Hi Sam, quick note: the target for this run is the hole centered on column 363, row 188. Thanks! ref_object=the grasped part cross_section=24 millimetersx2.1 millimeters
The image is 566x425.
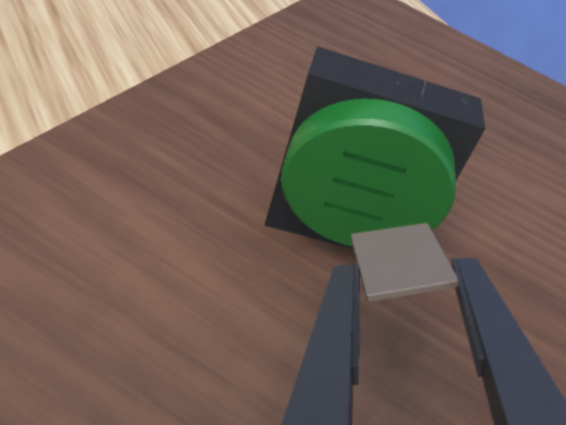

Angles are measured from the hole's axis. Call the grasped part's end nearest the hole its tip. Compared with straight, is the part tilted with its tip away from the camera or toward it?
It's tilted with its tip away from the camera.
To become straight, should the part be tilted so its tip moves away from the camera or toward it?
It should be tilted so its tip moves toward the camera.
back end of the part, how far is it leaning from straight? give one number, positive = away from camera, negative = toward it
-20°
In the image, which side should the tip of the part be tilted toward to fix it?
Right
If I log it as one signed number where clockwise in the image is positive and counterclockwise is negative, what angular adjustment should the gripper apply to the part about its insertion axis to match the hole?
20°
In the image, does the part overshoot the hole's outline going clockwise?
No.
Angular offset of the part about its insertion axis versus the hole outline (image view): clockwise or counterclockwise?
counterclockwise
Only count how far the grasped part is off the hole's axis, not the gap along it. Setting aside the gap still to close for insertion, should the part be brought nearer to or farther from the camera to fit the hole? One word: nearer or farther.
farther
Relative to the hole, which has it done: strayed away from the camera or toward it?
toward
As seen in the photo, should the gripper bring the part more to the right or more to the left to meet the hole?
It should bring it more to the left.
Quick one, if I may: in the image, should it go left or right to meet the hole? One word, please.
left
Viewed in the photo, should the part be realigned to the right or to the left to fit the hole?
Left
